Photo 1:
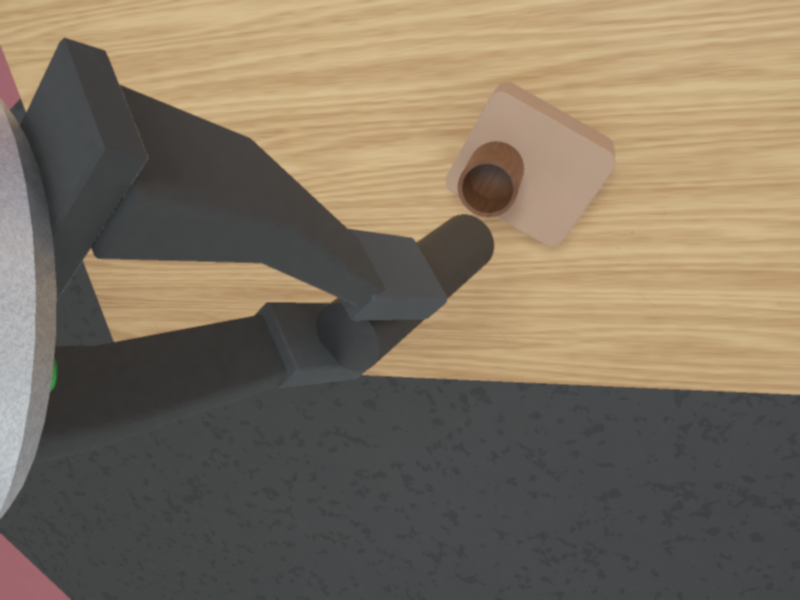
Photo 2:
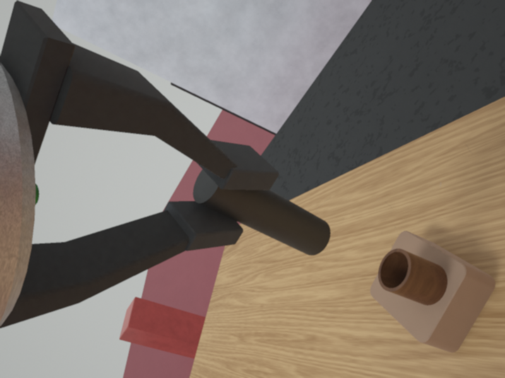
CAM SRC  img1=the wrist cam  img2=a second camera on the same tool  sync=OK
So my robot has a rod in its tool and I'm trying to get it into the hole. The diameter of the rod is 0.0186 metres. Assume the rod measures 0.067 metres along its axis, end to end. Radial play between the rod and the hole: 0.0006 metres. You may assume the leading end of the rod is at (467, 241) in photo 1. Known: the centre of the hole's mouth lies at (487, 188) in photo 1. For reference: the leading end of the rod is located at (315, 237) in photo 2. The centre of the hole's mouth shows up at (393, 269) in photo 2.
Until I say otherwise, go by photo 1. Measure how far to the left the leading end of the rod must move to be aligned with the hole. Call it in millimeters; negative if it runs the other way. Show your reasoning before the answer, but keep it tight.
Tip at (467, 241), hole at (487, 188)
Gap along the axis ≈ 50.1 mm
Pushed straight in, it lands at (489, 190)
Its miss has a component of 2.3 px to the right
Scale that way ≈ 2.61 px/mm
Offset = 2.3 / 2.61 = 0.9 mm
Answer: 0.9
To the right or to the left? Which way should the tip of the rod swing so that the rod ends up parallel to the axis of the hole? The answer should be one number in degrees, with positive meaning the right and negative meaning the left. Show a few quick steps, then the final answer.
Tip at (467, 241)
50 mm back along its center line: (383, 308)
If it were straight, that would be at (434, 319)
The difference has a component of 51.6 px to the left
At about 3.88 px/mm, that's 51.6 / 3.88 = 13.3 mm
Its rear end leans asin(13.3 / 50) = 15° that way, so its tip points to the right
Answer: -15
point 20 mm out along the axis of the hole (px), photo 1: (479, 207)
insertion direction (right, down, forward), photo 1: [0.25, -0.47, 0.84]
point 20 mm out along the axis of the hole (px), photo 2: (364, 257)
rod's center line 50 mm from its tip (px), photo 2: (238, 197)
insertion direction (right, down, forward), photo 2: [0.87, 0.37, 0.33]
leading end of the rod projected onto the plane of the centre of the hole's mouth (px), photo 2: (392, 268)
